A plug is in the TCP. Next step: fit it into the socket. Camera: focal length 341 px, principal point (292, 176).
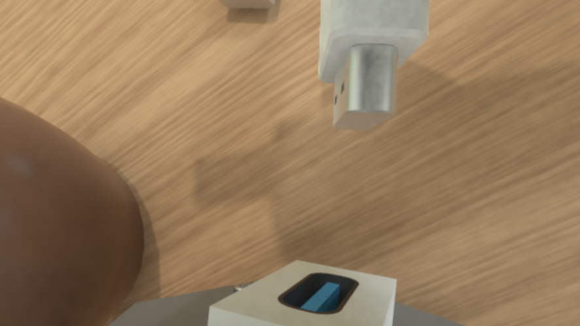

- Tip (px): (360, 122)
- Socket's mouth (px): (322, 289)
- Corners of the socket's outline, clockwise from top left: (275, 302), (316, 272), (358, 280), (331, 316)
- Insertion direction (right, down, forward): [-0.10, 0.99, -0.01]
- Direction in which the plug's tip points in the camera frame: [-0.04, 1.00, 0.01]
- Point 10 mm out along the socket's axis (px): (329, 223)
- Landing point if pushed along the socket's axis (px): (343, 289)
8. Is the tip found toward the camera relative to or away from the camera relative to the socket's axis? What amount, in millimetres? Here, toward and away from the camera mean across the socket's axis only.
Away, 1.6 mm
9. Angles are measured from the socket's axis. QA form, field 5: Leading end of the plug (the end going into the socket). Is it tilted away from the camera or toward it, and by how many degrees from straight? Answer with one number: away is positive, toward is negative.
1.7°
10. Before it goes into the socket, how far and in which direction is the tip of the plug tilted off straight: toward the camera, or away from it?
1.7° away from the camera
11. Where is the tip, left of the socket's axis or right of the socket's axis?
Right
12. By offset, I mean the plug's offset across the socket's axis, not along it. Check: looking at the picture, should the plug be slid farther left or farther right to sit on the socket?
Farther left
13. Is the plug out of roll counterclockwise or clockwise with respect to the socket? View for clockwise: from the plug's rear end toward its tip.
Counterclockwise
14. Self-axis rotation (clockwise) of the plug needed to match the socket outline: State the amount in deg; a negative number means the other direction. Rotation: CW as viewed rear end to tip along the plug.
+20.8
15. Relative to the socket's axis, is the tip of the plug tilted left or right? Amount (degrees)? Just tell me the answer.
Right, 3.5 degrees
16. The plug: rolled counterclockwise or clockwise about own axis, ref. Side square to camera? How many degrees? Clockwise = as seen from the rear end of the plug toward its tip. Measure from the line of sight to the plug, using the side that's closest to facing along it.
Counterclockwise, 10.8 degrees
